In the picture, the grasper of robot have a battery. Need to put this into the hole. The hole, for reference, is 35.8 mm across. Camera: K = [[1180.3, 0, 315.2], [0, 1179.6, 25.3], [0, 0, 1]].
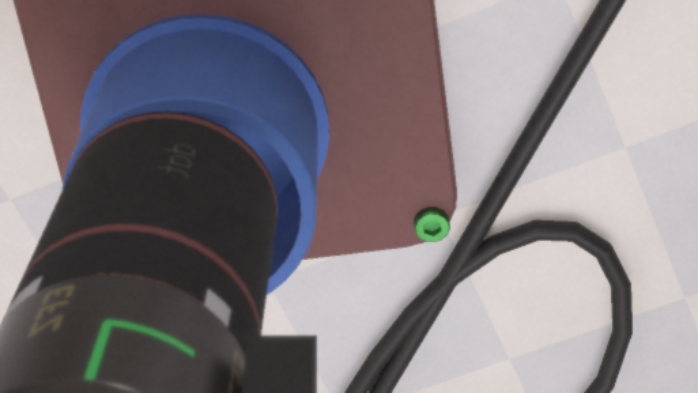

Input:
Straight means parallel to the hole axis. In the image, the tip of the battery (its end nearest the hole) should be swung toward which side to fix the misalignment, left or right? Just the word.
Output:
left
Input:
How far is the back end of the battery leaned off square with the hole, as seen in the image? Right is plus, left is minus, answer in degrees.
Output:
-1.8°
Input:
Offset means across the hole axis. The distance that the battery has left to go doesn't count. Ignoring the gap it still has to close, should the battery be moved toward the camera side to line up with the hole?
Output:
No
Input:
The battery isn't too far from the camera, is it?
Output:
No, it isn't.
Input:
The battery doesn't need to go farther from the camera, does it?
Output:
Yes, it does.
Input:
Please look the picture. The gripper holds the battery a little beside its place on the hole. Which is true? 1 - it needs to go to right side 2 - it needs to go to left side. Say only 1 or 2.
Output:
1
